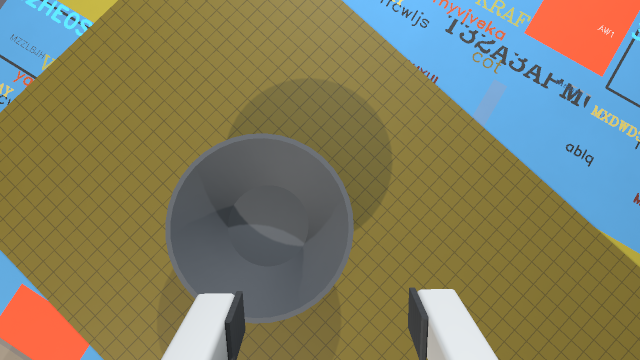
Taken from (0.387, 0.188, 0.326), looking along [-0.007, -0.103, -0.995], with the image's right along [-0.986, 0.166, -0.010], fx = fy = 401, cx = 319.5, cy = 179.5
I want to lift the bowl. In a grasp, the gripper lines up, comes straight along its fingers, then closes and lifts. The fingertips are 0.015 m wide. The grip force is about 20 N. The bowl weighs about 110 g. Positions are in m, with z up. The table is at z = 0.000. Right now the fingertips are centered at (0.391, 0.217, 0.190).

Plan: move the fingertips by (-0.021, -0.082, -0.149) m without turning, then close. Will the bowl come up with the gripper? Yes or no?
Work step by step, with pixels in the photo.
Open fingertips: (297, 144) and (372, 142)
Their height above the table: 0.041 m
Way in: a finger hits the bowl at (296, 146).
Answer: No

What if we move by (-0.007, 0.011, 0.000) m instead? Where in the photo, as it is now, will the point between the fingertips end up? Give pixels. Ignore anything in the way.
(354, 337)

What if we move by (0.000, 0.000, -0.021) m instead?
(325, 296)

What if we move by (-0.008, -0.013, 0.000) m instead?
(344, 264)

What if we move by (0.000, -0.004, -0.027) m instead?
(324, 283)

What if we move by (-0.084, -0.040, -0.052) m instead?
(486, 168)

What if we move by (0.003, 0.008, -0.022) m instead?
(321, 318)

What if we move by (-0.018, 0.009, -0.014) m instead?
(379, 315)

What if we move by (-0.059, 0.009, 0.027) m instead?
(556, 328)
